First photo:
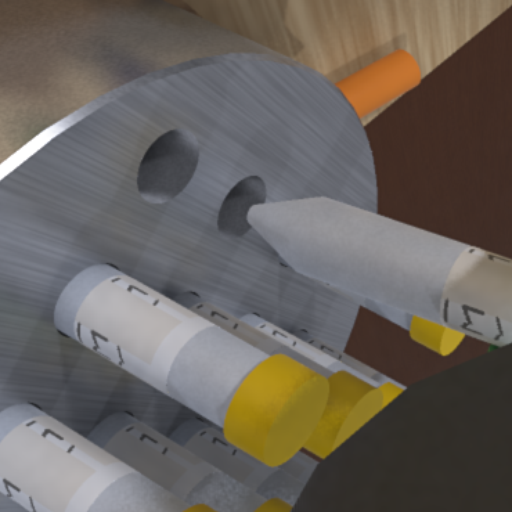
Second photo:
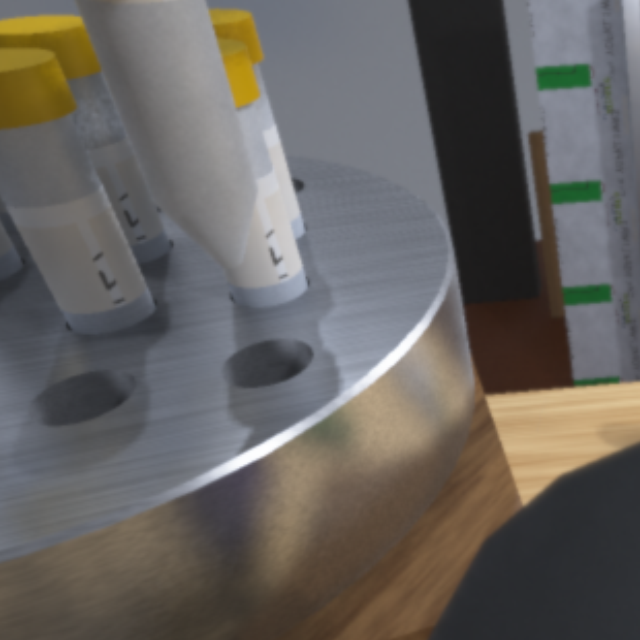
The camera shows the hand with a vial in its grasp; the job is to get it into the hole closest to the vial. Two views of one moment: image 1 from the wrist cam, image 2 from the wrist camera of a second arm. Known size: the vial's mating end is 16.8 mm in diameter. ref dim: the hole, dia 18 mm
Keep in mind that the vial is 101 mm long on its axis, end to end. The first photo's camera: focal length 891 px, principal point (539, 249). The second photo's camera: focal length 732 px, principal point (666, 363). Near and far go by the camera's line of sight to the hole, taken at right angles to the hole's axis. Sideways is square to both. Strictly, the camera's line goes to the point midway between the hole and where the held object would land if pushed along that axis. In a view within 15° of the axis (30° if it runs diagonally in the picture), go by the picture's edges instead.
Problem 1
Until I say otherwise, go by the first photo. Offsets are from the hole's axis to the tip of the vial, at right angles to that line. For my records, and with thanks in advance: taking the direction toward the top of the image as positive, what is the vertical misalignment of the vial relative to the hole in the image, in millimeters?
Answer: -1 mm

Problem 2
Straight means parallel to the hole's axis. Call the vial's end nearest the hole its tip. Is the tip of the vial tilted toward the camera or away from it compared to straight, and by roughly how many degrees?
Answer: Away from the camera, 2.0°

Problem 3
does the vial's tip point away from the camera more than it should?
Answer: yes

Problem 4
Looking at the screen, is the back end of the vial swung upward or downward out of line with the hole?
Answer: upward
